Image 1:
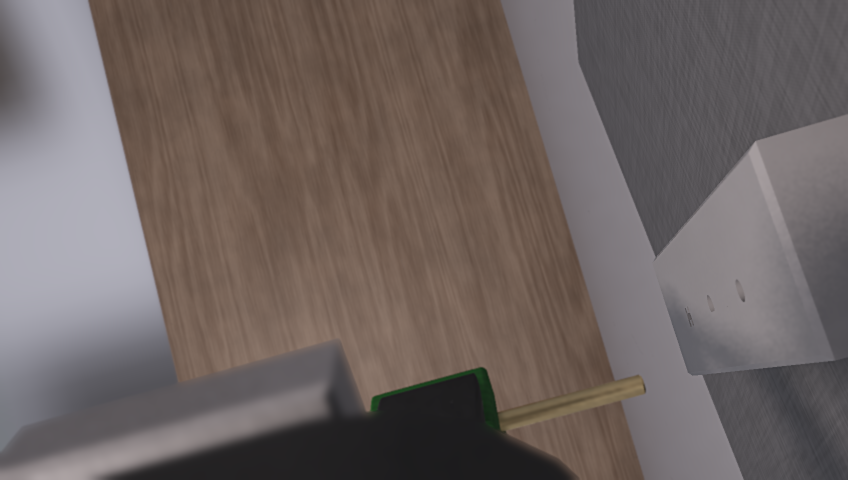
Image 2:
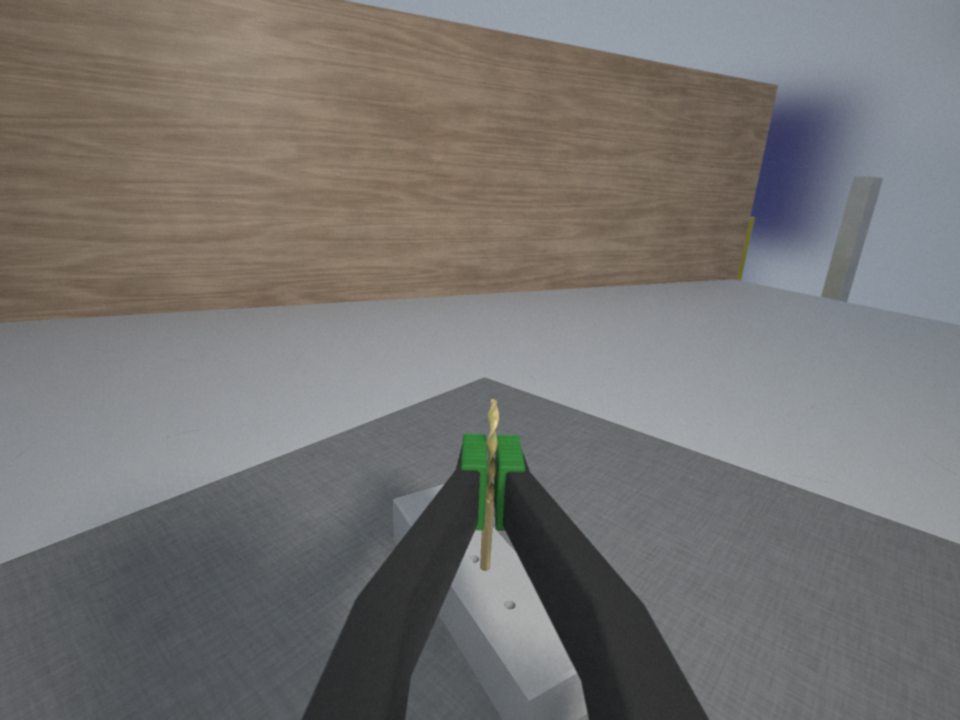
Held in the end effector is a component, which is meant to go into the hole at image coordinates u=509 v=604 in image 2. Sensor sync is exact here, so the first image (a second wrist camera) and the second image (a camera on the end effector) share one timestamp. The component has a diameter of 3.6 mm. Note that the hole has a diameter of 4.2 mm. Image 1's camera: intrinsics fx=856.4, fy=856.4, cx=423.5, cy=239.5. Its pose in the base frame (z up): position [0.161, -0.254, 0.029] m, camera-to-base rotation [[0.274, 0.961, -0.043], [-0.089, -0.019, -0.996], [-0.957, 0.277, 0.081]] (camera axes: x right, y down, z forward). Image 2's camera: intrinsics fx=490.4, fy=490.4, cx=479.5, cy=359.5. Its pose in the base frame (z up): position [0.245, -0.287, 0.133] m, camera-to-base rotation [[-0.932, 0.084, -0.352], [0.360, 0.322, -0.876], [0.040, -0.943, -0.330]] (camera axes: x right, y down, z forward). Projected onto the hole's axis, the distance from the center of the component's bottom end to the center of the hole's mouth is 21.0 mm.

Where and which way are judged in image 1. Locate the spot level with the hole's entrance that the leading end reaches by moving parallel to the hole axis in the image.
(760, 352)
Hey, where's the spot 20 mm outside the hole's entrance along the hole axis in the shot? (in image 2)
(513, 560)
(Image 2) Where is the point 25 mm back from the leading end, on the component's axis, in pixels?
(488, 506)
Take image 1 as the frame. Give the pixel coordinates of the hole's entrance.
(740, 290)
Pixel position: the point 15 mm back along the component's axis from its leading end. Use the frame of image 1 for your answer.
(561, 405)
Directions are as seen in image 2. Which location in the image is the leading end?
(485, 568)
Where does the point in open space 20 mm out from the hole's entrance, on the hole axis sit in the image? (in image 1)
(630, 321)
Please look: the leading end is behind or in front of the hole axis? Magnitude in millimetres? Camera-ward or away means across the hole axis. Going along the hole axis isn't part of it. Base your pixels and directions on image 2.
5.9 mm in front
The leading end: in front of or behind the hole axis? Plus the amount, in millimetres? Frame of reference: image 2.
5.9 mm in front
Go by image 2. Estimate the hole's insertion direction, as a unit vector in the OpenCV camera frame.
[-0.04, 0.94, 0.33]
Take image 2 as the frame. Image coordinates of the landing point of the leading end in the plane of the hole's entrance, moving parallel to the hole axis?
(482, 615)
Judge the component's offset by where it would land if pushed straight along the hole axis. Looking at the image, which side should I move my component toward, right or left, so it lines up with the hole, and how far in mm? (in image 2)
Right, 9.6 mm
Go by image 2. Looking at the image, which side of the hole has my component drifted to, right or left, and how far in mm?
Left, 9.6 mm
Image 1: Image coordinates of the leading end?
(643, 383)
